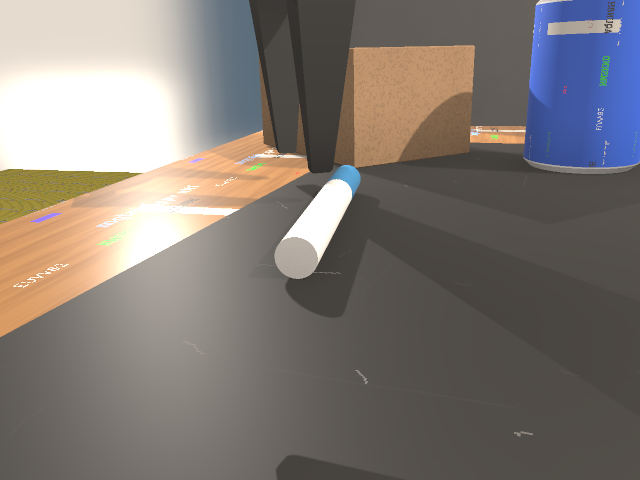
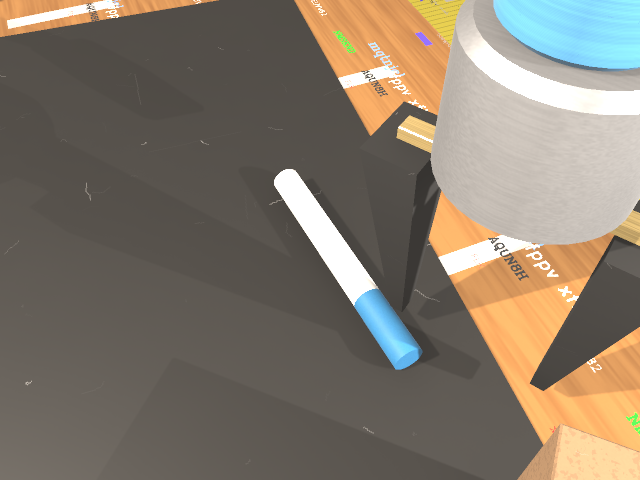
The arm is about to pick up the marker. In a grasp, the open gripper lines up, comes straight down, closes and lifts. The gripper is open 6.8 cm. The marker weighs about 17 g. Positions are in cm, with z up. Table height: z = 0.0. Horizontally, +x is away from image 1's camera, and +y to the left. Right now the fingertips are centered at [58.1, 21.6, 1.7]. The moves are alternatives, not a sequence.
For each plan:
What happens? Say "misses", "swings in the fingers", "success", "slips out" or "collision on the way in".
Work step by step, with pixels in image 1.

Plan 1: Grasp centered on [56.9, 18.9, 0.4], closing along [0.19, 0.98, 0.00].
Open fingertips: [292, 185] and [406, 186]
Their height above the table: 0.4 cm
Way in: clear.
The fingers overlap it by 1.3 cm from their tips.
Width at the pads: 1.5 cm
Once gripped, the pads press on it head-on.
Weight: about 17 g
Center of mass: [327, 208], 6.8 cm horizontally from the middle of where it's gripped
The pads can hold that.
Answer: success

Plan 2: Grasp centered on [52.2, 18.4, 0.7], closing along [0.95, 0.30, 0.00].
Open fingertips: [339, 186] and [388, 215]
Their height above the table: 0.7 cm
Way in: a finger hits the marker at [344, 168].
Answer: collision on the way in
